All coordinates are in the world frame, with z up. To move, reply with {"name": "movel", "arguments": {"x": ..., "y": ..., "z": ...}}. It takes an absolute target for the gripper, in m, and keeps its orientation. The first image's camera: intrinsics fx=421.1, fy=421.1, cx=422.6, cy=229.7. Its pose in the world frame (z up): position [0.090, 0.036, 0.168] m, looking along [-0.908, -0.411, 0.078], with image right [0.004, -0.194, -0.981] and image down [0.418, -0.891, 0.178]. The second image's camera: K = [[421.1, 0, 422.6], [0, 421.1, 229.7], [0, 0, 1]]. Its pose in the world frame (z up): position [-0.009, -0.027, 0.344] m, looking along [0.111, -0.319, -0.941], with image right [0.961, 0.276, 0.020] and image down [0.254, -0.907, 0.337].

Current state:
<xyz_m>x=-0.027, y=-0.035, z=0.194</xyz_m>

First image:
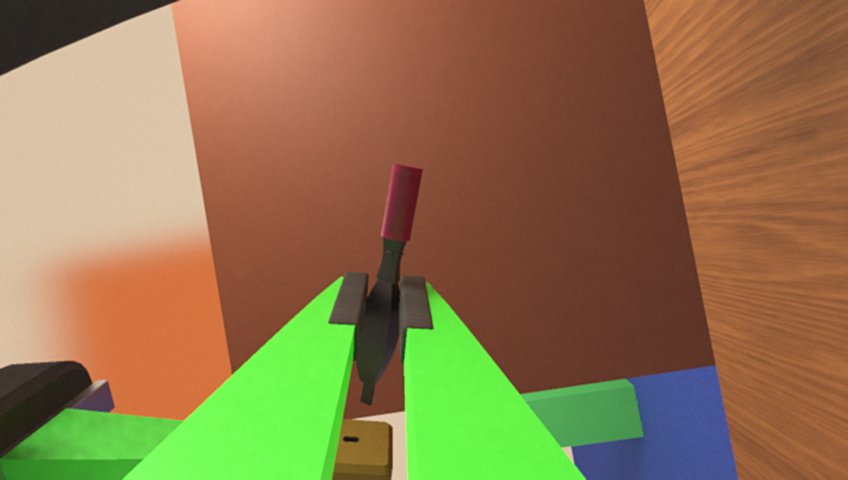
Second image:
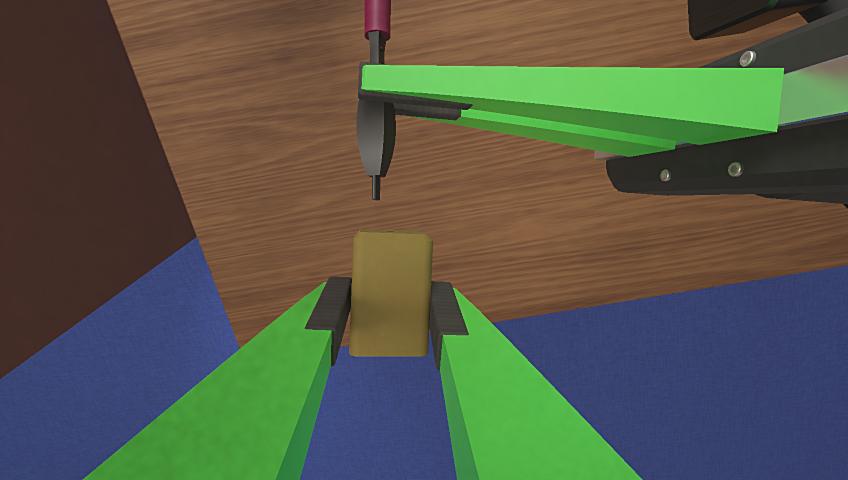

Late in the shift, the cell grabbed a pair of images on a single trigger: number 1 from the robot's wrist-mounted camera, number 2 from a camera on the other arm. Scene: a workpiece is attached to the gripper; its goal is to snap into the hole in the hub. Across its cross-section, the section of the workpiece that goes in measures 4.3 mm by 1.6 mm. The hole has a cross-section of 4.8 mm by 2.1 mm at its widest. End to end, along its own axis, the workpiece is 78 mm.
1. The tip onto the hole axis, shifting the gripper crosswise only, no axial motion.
{"name": "movel", "arguments": {"x": -0.022, "y": -0.033, "z": 0.197}}
